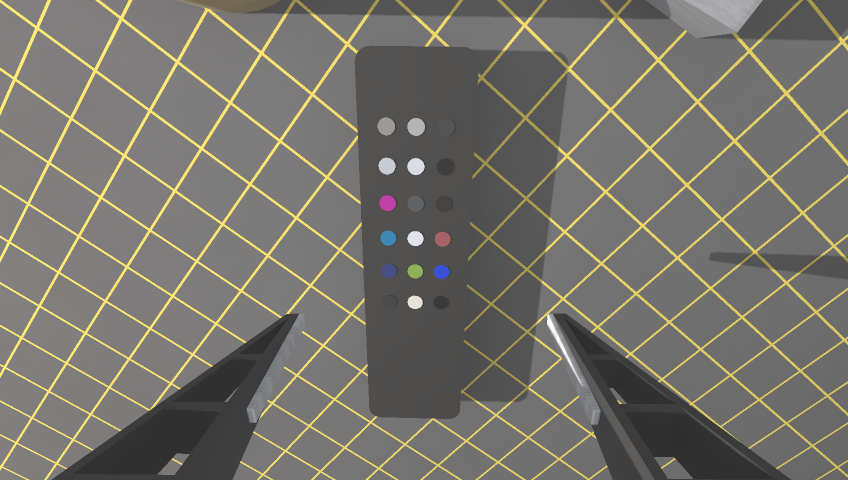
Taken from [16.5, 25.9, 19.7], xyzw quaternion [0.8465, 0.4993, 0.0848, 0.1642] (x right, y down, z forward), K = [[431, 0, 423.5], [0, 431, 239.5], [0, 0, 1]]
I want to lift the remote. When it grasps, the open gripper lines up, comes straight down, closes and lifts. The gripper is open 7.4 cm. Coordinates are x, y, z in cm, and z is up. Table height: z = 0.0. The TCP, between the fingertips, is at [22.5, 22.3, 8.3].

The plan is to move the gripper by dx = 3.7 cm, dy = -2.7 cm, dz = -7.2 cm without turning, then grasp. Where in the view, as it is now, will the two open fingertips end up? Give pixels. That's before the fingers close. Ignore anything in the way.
[343, 320] and [491, 320]

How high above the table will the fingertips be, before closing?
1.0 cm

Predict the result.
It's held firmly, and lifts cleanly.

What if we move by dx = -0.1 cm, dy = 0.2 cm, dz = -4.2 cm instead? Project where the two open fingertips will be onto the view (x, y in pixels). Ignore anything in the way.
[337, 259] and [524, 258]

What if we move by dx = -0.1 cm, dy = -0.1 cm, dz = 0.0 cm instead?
[302, 318] and [544, 318]

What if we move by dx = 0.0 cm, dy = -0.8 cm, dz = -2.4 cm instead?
[305, 292] and [509, 292]

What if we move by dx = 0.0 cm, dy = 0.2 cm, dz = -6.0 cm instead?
[347, 243] and [517, 242]
